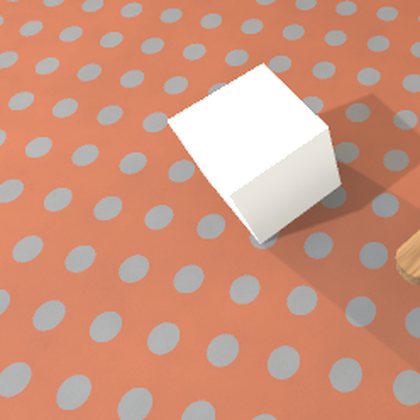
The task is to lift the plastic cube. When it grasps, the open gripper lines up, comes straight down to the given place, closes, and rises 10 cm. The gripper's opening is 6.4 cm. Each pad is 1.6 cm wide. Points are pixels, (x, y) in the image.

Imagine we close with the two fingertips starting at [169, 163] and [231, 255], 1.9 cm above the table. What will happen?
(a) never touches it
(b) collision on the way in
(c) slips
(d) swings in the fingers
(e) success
a
